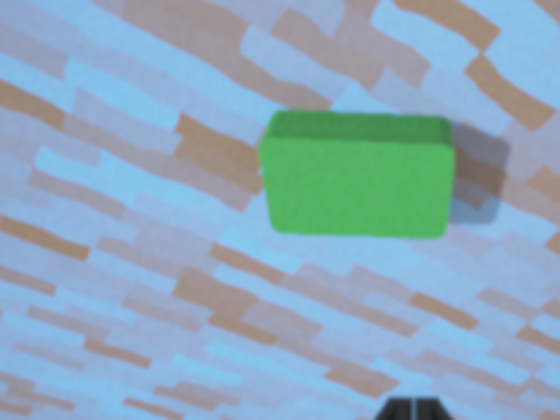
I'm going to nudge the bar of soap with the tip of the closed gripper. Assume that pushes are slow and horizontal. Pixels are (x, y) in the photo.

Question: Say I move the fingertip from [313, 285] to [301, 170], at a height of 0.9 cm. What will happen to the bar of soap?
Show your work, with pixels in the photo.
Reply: In the photo, it goes mostly up.
The center of mass is at [360, 176].
The push's line passes left of the center of mass.
Pushing up, left of the center of mass, turns it clockwise.
Answer: It slides, and turns clockwise by about 30° (seen from above).
